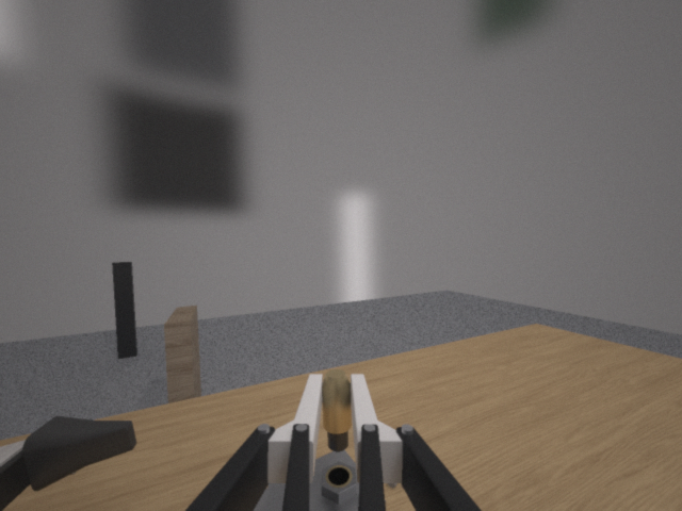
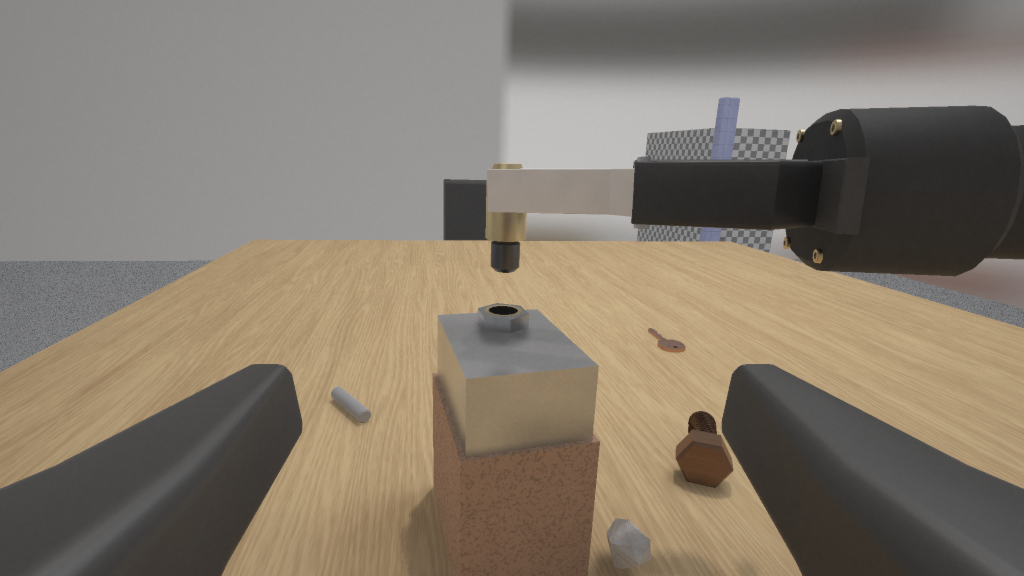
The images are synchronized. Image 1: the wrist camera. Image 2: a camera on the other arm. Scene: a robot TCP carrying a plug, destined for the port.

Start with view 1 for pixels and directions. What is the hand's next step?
It's lined up and straight, so guide it straight in.
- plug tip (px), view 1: (338, 446)
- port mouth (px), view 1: (338, 476)
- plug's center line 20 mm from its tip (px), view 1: (337, 414)
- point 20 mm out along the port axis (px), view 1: (337, 443)
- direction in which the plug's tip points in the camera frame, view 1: [0.03, 1.00, 0.04]
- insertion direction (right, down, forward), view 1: [0.03, 1.00, 0.04]
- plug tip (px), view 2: (504, 270)
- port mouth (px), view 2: (503, 310)
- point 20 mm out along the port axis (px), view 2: (504, 266)
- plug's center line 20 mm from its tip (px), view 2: (506, 224)
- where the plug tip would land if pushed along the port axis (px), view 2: (503, 310)
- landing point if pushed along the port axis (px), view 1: (339, 476)
